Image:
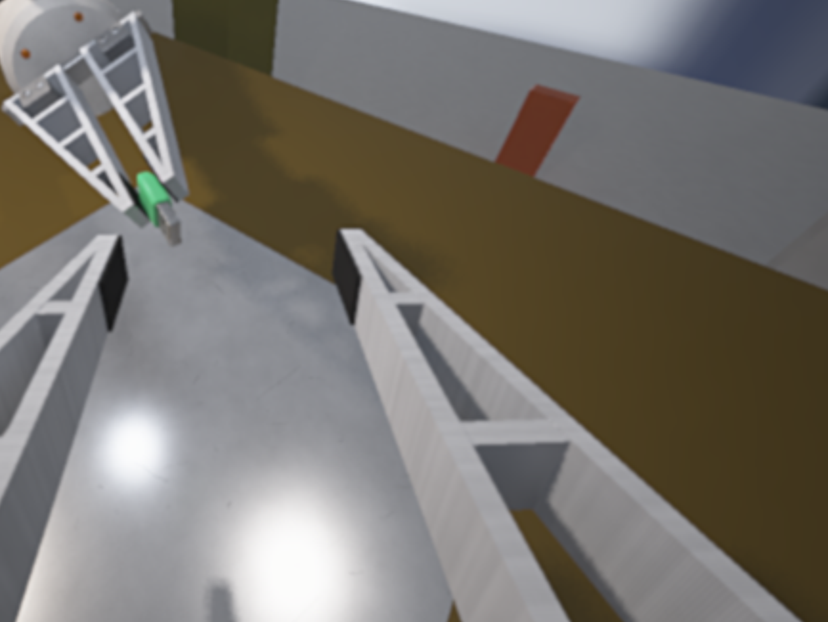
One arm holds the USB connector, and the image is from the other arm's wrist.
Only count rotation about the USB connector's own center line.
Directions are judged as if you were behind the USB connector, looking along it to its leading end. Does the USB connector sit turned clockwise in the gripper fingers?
No
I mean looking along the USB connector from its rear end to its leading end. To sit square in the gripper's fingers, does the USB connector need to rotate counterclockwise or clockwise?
Clockwise
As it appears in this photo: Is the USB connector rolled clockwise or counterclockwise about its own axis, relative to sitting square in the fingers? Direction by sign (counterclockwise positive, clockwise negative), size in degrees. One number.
-27.6
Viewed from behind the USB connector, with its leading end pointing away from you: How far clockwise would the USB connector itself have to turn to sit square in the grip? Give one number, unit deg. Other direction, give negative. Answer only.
27.6
